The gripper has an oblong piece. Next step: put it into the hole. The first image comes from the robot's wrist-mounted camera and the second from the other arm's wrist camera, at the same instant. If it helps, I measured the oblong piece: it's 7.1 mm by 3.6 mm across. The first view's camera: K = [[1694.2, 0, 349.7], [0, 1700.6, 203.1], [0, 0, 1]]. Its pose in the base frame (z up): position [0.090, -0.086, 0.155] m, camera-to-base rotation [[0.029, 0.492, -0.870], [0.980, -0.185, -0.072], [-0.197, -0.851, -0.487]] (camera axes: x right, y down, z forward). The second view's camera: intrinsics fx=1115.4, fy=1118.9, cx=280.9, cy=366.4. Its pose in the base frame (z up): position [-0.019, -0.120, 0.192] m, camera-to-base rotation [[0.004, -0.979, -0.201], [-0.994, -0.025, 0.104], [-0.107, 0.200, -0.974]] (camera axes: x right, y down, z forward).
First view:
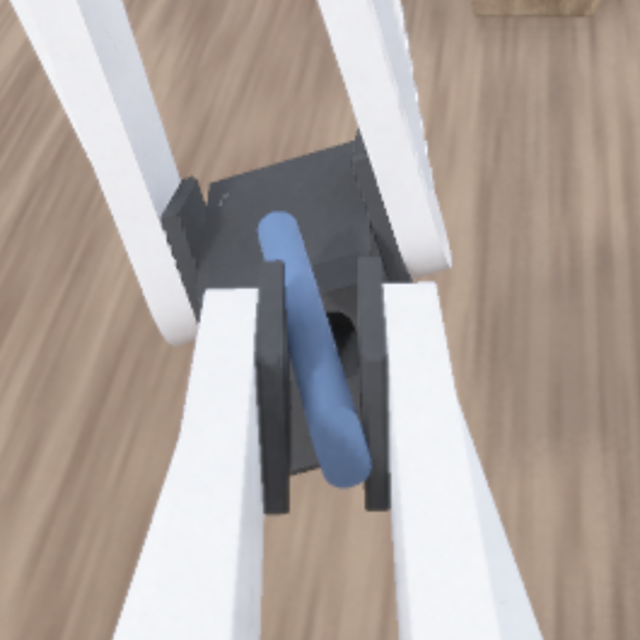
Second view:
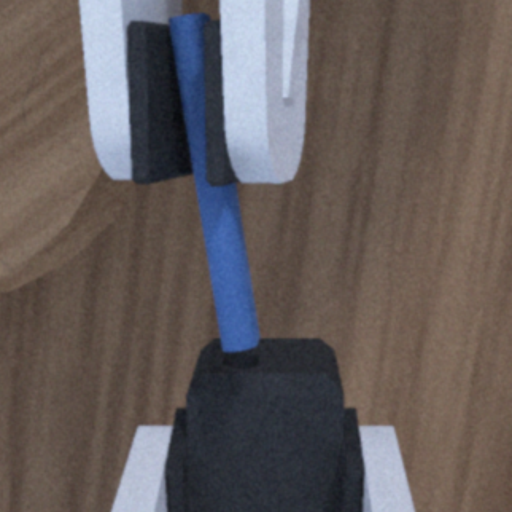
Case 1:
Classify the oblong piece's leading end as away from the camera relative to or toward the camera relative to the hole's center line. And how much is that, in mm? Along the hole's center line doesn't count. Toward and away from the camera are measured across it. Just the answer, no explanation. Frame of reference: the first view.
toward, 14 mm
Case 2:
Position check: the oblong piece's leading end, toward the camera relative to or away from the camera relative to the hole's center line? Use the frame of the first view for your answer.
toward
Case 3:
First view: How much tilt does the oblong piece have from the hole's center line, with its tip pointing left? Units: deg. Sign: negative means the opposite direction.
8
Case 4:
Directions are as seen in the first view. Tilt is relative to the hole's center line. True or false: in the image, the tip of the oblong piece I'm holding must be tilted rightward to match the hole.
True
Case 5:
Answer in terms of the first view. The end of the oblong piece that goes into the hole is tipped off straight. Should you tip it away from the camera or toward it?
toward
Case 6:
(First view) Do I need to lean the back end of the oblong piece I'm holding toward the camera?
No.
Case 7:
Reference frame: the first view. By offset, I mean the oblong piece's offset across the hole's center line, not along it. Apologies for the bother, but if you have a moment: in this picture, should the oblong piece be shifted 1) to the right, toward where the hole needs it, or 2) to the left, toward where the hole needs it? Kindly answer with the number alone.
1
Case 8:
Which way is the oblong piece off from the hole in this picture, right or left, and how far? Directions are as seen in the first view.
Left, 5 mm
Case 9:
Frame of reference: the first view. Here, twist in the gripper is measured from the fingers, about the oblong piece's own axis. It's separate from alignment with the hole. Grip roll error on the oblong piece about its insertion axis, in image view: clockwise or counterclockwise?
counterclockwise
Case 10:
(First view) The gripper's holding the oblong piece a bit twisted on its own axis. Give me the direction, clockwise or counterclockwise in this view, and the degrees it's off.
Counterclockwise, 13°
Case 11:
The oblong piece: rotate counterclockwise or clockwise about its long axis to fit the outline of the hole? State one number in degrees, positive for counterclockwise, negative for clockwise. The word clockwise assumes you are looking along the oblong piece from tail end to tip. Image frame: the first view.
4
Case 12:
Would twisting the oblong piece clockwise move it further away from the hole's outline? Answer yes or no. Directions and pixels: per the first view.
Yes
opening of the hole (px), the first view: (338, 345)
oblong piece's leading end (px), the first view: (283, 247)
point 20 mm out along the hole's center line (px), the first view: (341, 471)
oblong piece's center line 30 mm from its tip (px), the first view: (335, 428)
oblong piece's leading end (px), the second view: (241, 343)
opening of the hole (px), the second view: (240, 360)
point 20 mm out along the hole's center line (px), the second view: (239, 188)
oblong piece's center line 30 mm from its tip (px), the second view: (193, 44)
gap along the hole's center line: 5 mm
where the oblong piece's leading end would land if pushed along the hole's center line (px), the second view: (241, 392)
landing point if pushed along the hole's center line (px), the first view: (283, 219)
